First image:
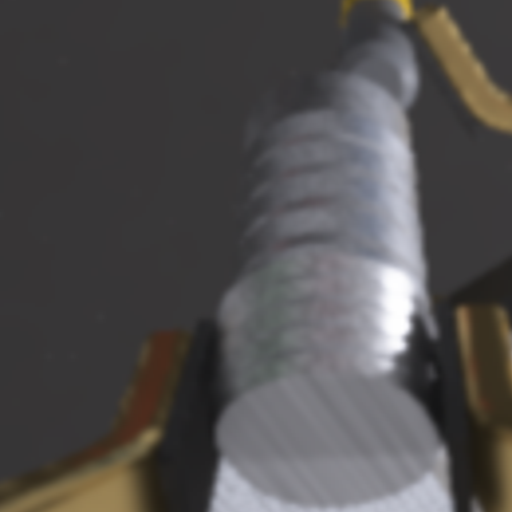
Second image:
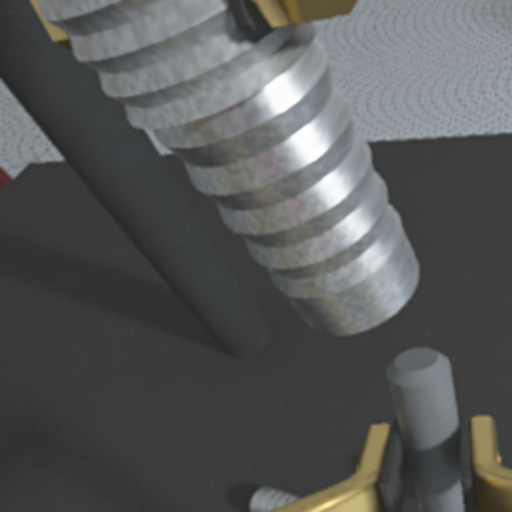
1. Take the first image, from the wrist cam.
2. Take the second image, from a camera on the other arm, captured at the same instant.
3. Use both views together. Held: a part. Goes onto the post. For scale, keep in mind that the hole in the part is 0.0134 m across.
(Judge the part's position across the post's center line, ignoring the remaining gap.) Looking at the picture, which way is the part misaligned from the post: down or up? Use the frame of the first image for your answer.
Down
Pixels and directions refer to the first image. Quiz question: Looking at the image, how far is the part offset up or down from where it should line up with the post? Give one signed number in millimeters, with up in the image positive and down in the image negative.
-4 mm
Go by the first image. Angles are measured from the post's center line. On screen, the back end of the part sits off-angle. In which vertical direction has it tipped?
Down
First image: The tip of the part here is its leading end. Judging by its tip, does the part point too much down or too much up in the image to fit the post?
up
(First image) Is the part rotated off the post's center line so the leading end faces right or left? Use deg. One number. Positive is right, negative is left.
-2.3
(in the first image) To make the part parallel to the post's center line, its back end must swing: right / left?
left
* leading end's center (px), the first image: (327, 138)
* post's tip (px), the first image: (375, 85)
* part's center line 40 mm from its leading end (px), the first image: (329, 371)
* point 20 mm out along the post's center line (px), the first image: (375, 122)
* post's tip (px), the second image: (416, 359)
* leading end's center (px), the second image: (360, 287)
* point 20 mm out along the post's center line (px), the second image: (396, 257)
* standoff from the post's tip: 15 mm
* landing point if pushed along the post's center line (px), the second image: (379, 361)
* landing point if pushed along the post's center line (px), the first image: (332, 109)
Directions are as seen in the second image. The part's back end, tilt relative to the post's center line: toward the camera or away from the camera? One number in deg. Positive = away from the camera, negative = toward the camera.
-17.1
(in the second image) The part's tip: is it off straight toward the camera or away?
Away, by 17.1°.
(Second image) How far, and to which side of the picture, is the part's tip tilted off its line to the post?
13.3° to the right
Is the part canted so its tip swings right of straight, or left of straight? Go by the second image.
Right
